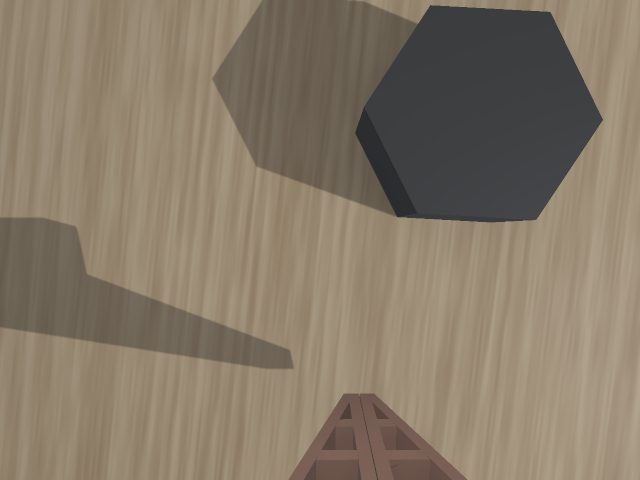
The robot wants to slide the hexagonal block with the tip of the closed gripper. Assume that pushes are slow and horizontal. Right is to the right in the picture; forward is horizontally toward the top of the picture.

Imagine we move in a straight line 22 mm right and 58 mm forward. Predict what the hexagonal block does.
It slides along with almost no turn.

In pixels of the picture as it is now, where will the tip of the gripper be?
(442, 189)

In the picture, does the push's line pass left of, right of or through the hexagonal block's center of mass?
Through it

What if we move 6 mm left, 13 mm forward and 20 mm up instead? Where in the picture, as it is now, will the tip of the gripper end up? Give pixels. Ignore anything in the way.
(338, 382)

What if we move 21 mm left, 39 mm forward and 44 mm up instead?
(255, 279)

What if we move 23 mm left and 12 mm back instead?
(275, 446)

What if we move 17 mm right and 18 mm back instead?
(421, 466)
